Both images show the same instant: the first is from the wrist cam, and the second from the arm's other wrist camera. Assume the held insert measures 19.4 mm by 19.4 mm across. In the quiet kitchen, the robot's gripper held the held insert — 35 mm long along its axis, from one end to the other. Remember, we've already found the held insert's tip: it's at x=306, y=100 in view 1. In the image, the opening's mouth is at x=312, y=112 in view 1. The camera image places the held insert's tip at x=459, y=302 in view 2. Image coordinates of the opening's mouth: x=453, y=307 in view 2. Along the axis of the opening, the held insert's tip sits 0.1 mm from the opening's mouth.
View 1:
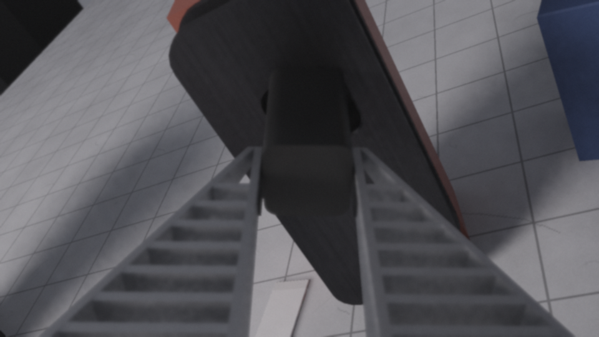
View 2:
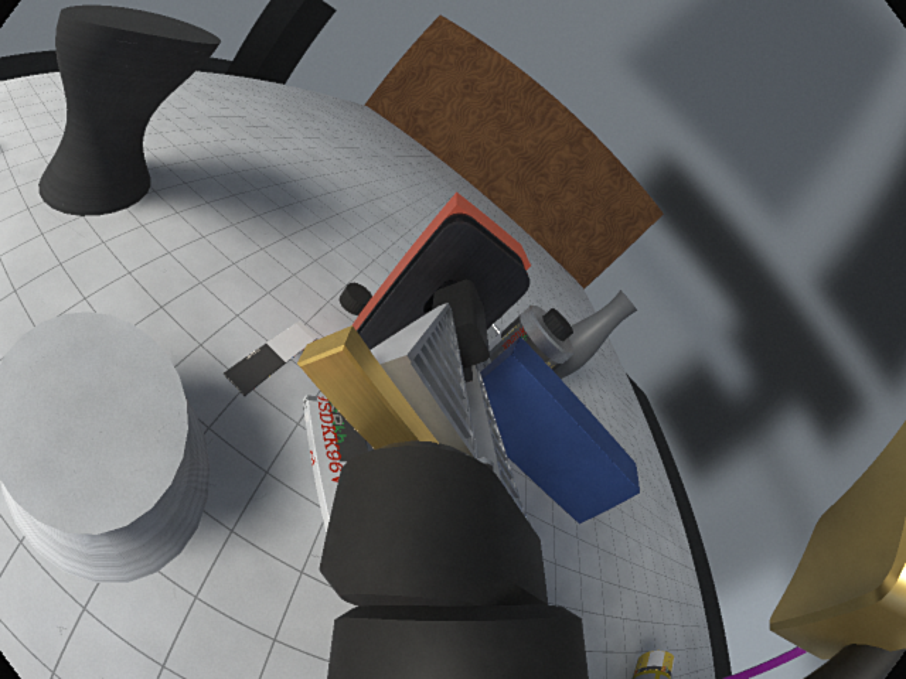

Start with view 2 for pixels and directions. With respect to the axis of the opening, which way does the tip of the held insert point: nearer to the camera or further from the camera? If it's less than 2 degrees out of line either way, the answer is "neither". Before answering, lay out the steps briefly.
If it were straight, the held insert would be seen about 30° from end-on
It's seen about 30° from end-on
Its back end leans 30 - 30 = 0°
So: neither
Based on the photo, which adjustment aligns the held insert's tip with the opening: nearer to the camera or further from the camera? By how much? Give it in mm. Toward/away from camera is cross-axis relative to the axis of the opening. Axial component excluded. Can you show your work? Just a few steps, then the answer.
View 2: tip at x=459, y=302, opening at x=453, y=307
View 1: tip at x=306, y=100, opening at x=312, y=112
Let g be the gap along the axis, d the offset away from view 2's camera, and s the offset to the right in view 2
s ≈ 2.8 mm
In view 2 it looks -2.5 mm out along the axis: 0.52 g + 0.86 d - 0.01 s = -2.5
In view 1 it looks -1.5 mm across the axis (right is positive): 0.91 d + 0.42 s = -1.5
Solving: g = 0.1 mm, d = -2.9 mm
So: 2.9 mm further
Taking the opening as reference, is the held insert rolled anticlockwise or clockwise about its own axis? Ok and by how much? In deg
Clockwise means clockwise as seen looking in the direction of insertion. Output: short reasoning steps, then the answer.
Across its tip, its midline runs from x=440, y=308 to x=478, y=295
Matched to the opening, that would run from x=446, y=315 to x=472, y=287
So it's rolled about 28° clockwise
So: 28 degrees clockwise
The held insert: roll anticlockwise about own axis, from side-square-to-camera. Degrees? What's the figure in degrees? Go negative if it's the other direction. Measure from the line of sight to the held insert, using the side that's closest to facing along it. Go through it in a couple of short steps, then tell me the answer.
Across its tip, its midline runs from x=440, y=308 to x=478, y=295
Square to the camera, that would run from x=438, y=302 to x=479, y=301
So it's rolled about 22° anticlockwise
So: 22
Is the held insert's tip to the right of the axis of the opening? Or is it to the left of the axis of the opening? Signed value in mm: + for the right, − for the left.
2.8
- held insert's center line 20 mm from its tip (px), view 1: x=307, y=142
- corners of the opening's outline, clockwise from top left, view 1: x=256, y=97, x=331, y=62, x=366, y=127, x=295, y=157
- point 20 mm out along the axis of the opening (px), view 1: x=313, y=155
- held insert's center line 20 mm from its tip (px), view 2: x=459, y=326
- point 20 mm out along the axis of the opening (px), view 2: x=452, y=331
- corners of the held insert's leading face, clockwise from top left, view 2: x=431, y=292, x=470, y=277, x=485, y=311, x=448, y=324
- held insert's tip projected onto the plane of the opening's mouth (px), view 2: x=459, y=301
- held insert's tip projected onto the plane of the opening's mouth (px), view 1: x=306, y=100
